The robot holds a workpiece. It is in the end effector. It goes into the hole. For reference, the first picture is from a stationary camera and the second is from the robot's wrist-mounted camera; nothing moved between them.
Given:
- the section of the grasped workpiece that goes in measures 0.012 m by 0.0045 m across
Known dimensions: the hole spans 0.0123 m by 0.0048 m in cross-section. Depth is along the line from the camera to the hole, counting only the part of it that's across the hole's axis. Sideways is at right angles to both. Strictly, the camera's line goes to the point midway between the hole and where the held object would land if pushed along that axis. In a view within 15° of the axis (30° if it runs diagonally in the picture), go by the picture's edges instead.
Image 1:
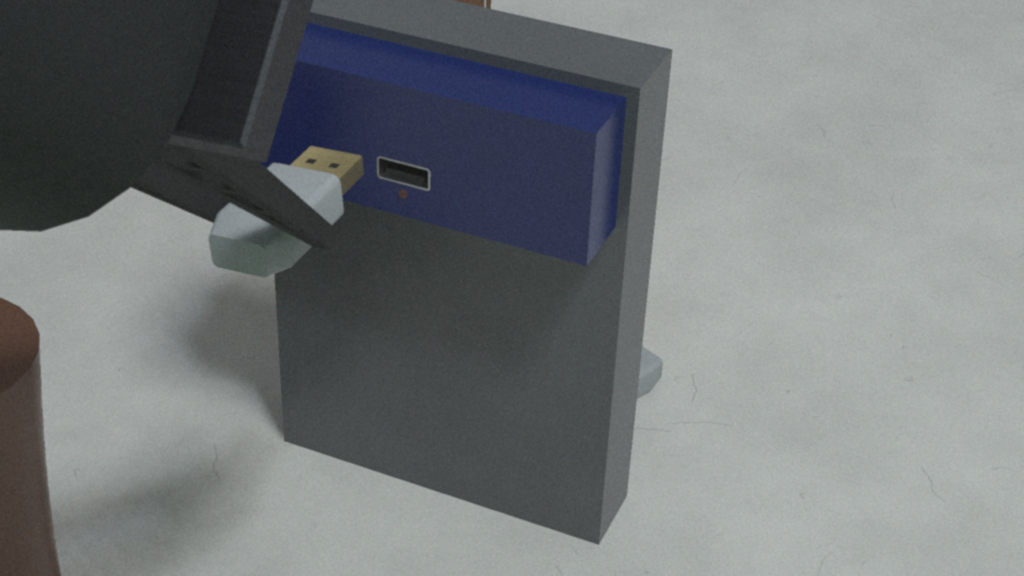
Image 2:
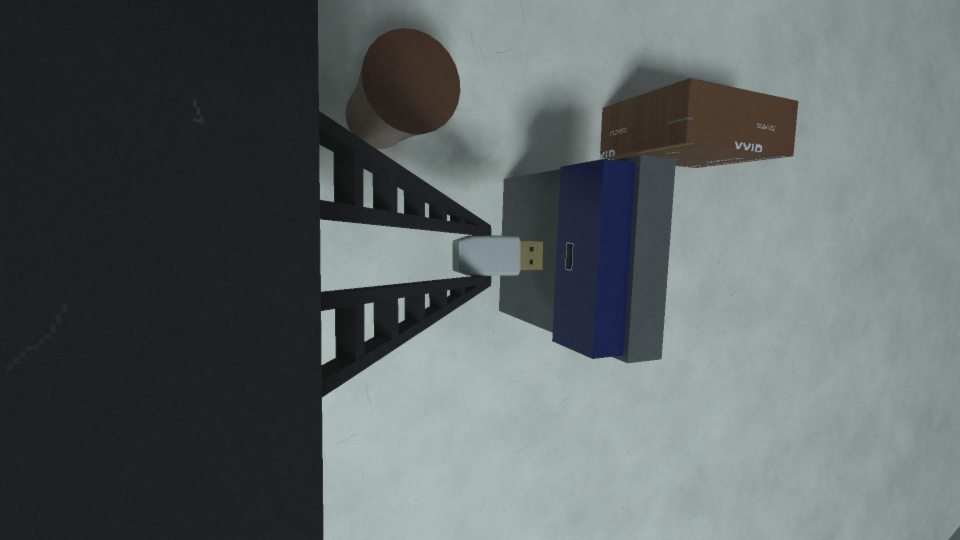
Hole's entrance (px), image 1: (403,173)
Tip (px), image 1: (337,159)
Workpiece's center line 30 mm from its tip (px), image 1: (260,234)
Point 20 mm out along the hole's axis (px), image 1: (360,216)
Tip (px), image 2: (540,255)
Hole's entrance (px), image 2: (569,256)
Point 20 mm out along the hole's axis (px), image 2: (533,256)
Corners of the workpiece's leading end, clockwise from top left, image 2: (537,241), (543,241), (543,269), (537,269)
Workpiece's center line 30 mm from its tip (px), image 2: (474,255)
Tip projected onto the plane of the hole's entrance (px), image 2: (591,255)
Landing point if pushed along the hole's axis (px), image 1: (397,104)

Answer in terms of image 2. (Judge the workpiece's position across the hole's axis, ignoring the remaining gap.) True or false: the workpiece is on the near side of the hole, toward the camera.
True

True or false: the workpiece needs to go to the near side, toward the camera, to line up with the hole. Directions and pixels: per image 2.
False

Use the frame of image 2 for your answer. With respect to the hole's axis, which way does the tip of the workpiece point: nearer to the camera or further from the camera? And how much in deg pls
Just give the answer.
Nearer, 1°

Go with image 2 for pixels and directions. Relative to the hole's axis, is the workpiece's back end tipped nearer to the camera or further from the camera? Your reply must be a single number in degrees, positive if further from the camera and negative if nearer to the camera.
1

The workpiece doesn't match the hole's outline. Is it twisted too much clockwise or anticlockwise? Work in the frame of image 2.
anticlockwise

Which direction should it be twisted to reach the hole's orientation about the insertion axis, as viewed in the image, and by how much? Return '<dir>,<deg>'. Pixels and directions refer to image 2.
clockwise,4
